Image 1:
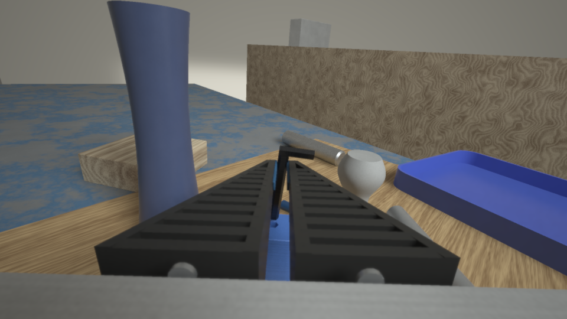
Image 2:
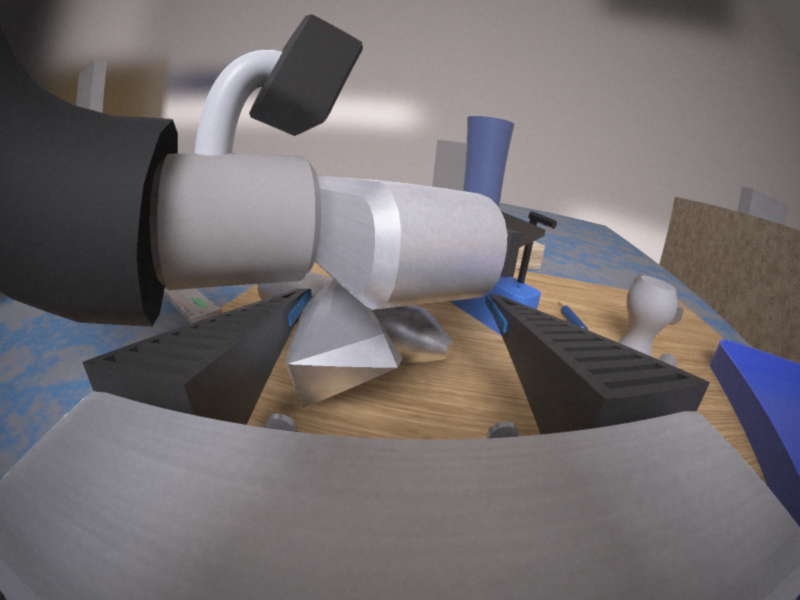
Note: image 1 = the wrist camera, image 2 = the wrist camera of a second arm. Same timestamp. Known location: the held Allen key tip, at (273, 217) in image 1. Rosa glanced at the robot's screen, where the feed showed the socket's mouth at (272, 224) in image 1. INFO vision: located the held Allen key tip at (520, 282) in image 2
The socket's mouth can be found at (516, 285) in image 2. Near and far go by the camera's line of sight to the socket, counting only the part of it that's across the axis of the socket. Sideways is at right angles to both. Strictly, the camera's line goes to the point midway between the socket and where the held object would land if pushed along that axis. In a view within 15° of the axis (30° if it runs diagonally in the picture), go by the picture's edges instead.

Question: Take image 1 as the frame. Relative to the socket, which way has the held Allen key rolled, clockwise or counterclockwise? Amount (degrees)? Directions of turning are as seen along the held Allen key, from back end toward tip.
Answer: Unclear from this view: somewhere between 25° clockwise and 15° counterclockwise. I'd look again from closer, or from another side.

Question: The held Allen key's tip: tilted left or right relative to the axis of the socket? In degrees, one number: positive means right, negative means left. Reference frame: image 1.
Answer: -4

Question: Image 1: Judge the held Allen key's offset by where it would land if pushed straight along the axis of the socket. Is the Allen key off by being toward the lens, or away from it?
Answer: Away from the lens, 3 mm.

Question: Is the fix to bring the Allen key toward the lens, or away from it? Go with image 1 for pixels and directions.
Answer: Toward the lens, 3 mm.

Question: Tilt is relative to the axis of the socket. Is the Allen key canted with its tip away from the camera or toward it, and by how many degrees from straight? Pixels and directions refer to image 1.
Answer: Tip away from the camera, 4°

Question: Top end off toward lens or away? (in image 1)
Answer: toward

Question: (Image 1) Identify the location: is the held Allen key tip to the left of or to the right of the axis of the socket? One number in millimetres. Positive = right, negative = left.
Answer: 0
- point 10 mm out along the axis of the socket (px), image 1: (274, 210)
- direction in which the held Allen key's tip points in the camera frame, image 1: [-0.14, 0.88, 0.44]
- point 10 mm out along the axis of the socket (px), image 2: (519, 271)
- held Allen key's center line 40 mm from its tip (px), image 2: (533, 223)
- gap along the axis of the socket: 2 mm
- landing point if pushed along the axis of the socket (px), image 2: (519, 285)
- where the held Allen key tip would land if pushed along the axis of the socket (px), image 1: (273, 220)

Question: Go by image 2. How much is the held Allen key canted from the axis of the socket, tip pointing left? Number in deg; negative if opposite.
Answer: 0

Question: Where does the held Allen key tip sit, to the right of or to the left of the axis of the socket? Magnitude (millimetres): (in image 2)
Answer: right, 2 mm

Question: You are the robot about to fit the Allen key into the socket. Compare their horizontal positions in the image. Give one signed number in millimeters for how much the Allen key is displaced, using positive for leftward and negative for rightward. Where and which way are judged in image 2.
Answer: -2 mm

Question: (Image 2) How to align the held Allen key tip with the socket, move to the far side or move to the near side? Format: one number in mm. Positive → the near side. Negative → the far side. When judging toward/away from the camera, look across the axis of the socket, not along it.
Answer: 3

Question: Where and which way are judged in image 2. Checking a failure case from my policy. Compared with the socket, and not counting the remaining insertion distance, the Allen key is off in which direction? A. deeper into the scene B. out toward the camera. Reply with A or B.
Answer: A
